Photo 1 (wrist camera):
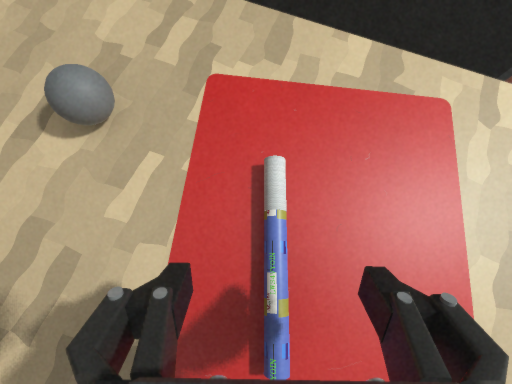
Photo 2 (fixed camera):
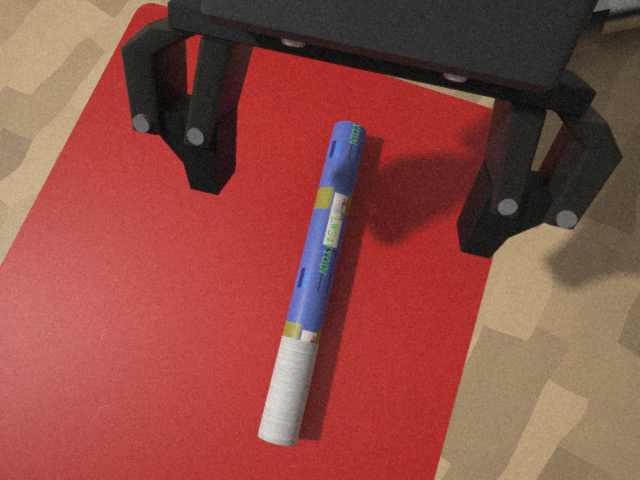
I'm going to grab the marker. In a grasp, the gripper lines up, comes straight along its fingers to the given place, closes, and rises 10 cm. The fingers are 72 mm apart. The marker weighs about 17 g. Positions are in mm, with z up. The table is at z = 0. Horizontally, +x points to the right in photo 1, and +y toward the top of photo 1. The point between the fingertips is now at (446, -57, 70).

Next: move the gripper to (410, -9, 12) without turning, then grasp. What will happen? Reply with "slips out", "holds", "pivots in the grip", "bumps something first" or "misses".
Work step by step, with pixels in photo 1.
Open fingertips: (165, 200) and (267, 202)
Their height above the table: 12 mm
Way in: a finger hits the marker at (276, 220).
Answer: bumps something first

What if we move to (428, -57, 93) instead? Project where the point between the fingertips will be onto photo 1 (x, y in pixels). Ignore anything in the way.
(229, 284)

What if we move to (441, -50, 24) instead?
(261, 261)
